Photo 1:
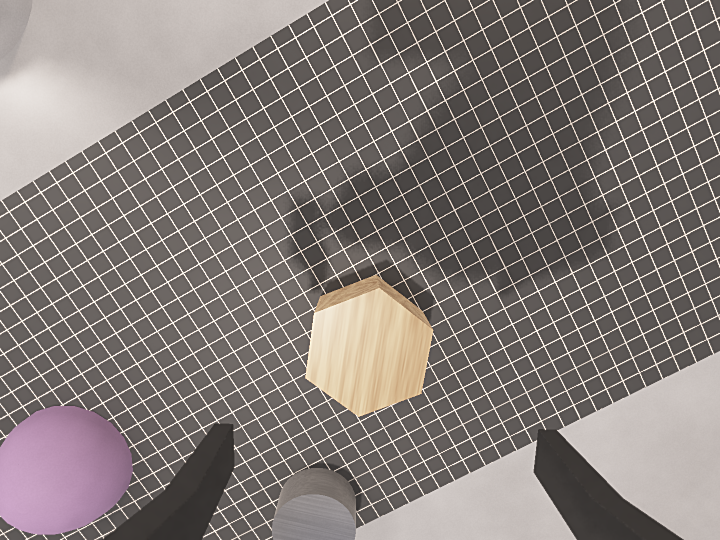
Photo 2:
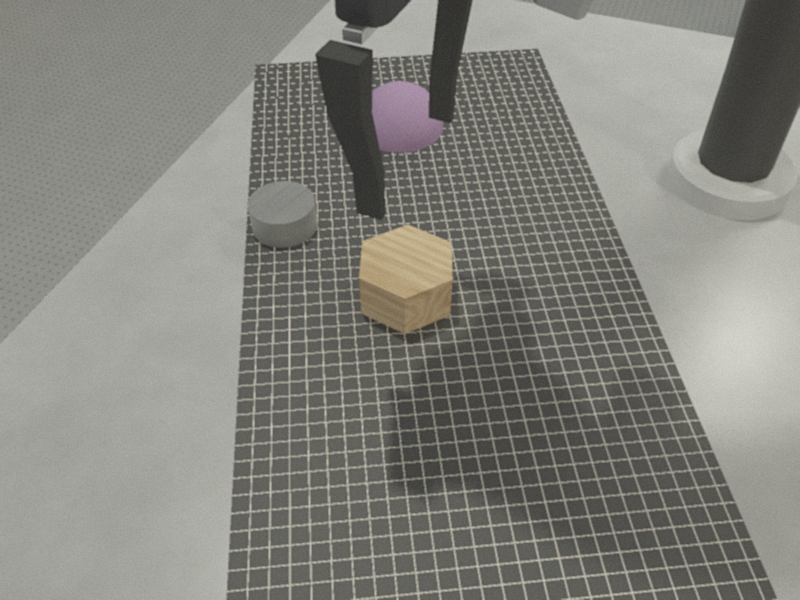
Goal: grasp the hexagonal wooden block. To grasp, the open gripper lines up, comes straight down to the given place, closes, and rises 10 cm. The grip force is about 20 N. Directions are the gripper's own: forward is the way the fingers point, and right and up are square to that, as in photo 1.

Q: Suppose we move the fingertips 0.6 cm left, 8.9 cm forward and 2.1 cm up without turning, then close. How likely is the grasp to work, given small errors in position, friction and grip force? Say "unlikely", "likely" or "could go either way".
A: could go either way

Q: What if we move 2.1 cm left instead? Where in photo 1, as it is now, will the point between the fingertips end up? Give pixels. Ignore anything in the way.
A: [314, 446]

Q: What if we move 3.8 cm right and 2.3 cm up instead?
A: [521, 376]

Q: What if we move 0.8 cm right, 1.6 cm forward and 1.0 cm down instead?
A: [404, 448]
